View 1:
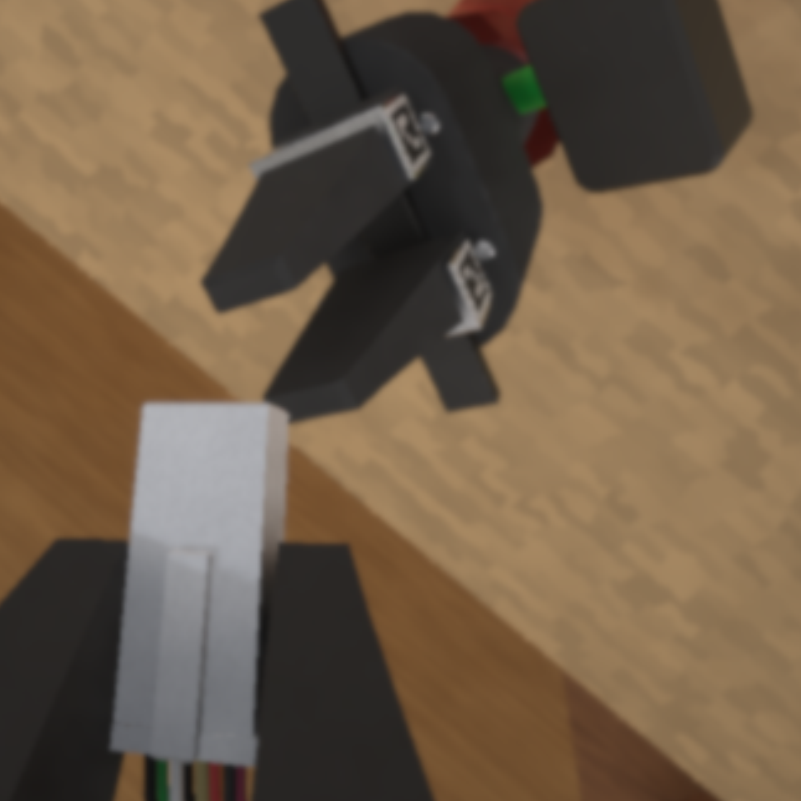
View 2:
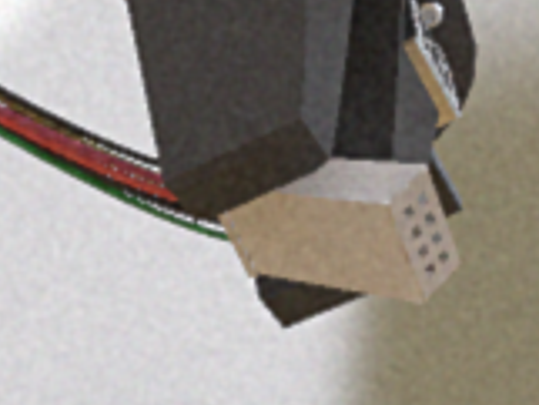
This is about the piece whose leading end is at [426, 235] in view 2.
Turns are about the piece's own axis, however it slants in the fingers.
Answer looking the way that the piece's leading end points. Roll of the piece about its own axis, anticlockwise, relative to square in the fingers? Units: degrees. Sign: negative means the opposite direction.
+13
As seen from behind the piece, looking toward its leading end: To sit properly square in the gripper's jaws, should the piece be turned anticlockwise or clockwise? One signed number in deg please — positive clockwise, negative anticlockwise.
+13
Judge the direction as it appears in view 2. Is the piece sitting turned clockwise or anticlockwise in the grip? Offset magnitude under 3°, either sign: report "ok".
Clockwise
